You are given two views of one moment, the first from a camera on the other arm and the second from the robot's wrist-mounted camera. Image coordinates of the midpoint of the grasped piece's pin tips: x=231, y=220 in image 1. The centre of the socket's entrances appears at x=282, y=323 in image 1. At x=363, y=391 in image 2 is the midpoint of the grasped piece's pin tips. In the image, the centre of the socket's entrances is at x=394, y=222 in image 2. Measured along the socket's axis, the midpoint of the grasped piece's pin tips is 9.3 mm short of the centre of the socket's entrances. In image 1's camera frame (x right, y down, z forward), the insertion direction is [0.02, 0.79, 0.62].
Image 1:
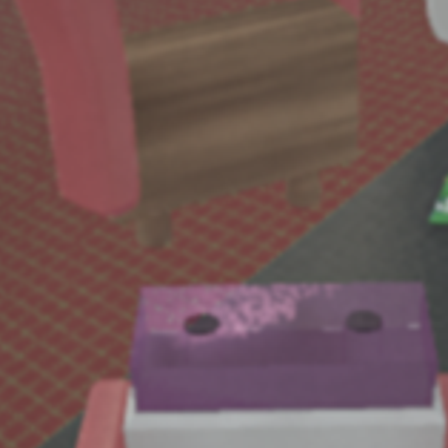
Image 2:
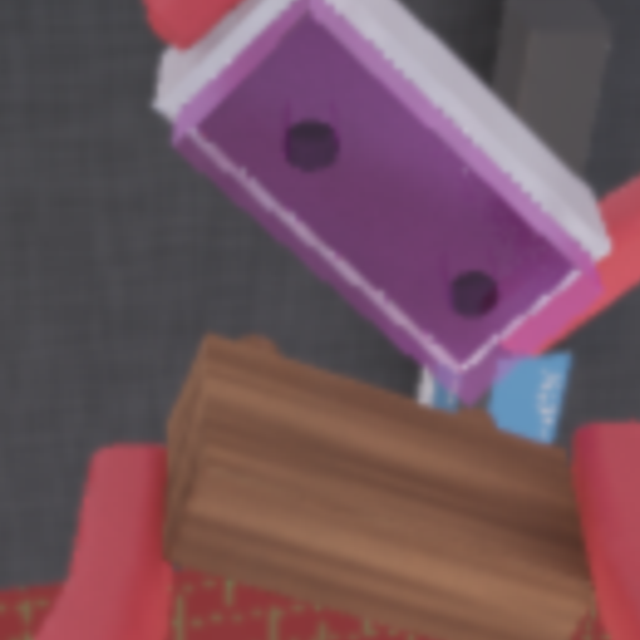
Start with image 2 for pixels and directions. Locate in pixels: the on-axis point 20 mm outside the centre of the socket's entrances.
x=406, y=327
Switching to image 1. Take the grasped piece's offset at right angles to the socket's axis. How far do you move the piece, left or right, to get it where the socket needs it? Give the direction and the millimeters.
7 mm right
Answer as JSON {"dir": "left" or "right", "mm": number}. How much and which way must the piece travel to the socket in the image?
{"dir": "right", "mm": 7}
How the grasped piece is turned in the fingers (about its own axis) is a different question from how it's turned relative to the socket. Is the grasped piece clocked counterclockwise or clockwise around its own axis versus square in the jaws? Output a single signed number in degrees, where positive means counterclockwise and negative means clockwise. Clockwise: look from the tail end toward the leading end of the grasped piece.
-26
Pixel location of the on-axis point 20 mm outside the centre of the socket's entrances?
x=280, y=194
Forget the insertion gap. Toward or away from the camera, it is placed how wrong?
Too far away from the camera
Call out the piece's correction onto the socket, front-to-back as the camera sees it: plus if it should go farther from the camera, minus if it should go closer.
-12 mm
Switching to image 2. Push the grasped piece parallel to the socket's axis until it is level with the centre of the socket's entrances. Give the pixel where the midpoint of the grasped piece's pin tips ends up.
x=359, y=341
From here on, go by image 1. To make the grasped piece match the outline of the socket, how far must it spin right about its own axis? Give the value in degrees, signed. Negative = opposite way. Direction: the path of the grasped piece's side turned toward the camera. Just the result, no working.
-23
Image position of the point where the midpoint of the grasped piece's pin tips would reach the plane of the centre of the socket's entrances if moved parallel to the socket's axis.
x=233, y=276
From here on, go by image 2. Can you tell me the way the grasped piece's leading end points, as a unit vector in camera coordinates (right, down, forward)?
[-0.06, -0.53, 0.85]
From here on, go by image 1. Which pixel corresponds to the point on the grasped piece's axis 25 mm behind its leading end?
x=215, y=49
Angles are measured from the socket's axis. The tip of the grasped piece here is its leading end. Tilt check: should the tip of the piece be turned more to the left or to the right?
left
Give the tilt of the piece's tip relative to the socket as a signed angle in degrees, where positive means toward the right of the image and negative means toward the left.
+2°
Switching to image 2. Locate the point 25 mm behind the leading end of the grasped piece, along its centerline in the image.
x=383, y=558
